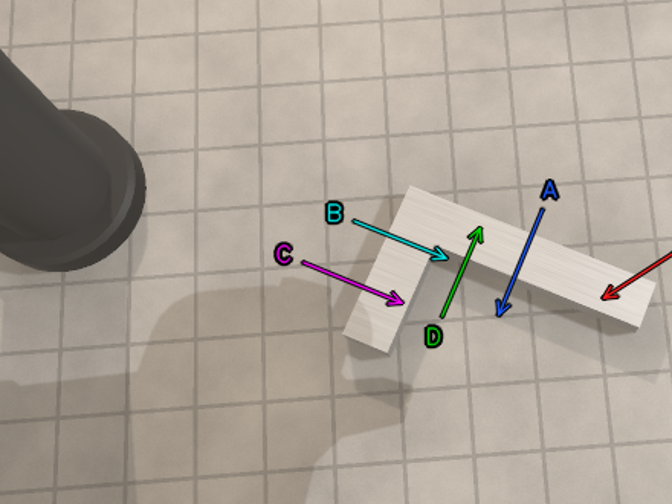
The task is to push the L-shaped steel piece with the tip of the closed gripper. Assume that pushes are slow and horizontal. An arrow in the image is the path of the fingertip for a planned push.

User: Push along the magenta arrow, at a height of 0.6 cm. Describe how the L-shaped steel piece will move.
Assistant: It slides, and turns counterclockwise by about 10° (seen from above).
